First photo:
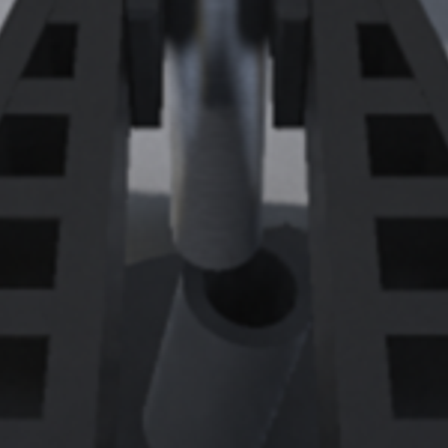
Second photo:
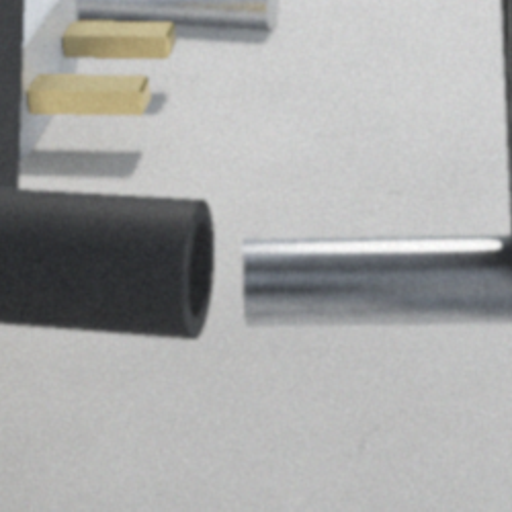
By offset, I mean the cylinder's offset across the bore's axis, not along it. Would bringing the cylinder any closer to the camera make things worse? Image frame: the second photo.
No
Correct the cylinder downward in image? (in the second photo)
No
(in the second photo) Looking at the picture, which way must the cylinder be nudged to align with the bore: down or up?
Up
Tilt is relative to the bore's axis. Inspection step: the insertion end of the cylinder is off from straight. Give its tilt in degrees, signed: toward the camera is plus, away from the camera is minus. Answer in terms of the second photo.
8°
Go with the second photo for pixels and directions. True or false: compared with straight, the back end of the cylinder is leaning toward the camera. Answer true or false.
false
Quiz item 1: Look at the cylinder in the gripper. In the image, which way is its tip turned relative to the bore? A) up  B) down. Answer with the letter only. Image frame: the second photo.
B
